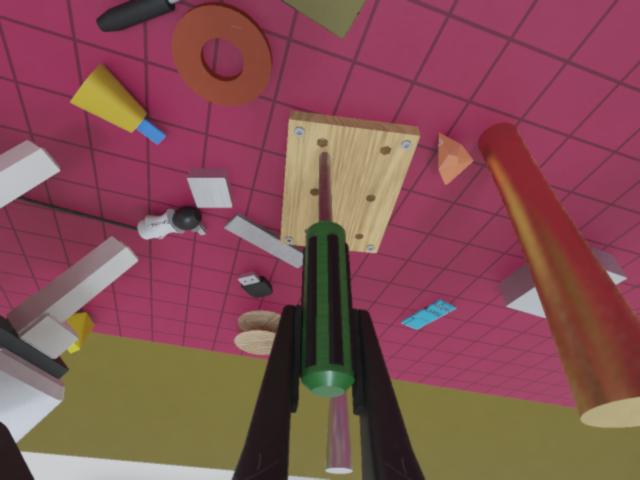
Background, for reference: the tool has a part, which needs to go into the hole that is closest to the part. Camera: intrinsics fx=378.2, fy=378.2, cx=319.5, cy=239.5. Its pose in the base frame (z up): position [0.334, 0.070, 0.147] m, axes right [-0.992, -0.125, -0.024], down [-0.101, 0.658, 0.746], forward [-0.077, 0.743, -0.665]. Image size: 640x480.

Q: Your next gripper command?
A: Twist the part 19° counterclockwise, as seen from its rear end. Move the part 1.3 mm left. Then guide it straight in.
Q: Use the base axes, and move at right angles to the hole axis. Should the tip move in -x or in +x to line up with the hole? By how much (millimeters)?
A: 1.3 mm +x
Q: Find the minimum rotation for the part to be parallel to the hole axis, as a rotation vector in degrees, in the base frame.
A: [1, 2, 0]
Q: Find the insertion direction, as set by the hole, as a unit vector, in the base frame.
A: [0.00, 0.00, -1.00]
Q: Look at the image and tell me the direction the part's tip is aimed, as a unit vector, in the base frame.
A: [0.03, -0.02, -1.00]
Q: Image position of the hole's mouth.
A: (322, 142)
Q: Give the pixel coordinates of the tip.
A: (324, 155)
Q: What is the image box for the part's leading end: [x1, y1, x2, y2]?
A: [319, 151, 330, 160]
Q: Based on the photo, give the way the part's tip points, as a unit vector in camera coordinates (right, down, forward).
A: [0.00, -0.76, 0.65]
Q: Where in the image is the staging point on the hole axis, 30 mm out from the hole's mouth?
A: (321, 181)
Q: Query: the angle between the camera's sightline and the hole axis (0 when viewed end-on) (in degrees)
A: 34
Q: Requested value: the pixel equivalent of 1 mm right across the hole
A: 2.0
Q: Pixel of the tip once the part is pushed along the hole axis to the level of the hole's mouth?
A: (325, 142)
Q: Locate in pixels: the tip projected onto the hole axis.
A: (321, 156)
